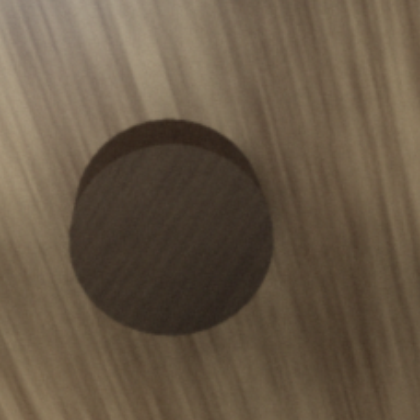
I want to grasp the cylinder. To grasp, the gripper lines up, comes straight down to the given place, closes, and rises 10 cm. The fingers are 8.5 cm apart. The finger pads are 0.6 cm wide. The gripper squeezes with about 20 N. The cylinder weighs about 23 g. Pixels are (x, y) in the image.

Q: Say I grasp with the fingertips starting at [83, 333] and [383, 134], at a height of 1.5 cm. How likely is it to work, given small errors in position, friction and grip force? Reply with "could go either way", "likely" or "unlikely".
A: could go either way
